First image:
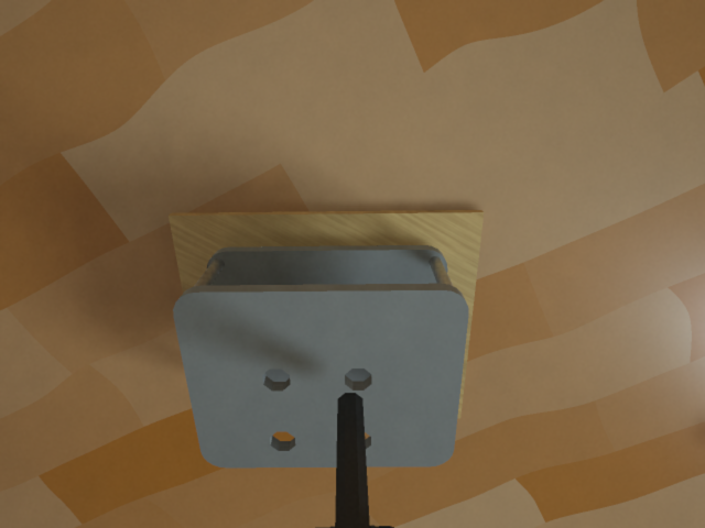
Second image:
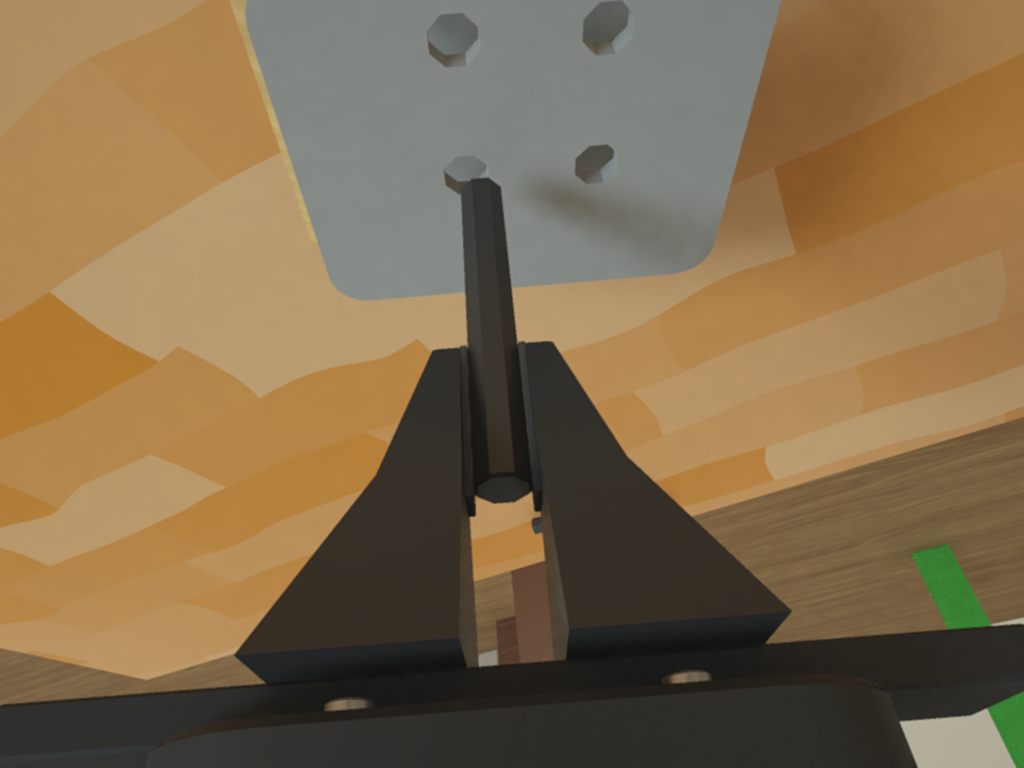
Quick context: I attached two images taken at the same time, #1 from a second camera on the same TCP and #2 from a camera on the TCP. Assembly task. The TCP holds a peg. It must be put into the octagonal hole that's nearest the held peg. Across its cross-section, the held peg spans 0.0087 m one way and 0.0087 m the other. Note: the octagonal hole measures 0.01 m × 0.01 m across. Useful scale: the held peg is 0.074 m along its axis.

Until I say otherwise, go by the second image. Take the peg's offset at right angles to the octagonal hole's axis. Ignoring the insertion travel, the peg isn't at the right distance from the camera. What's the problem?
It's too close to the camera.
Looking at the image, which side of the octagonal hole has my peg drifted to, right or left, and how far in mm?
Right, 2.9 mm
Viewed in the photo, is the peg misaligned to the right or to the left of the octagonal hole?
Right
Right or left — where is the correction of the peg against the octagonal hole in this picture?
Left
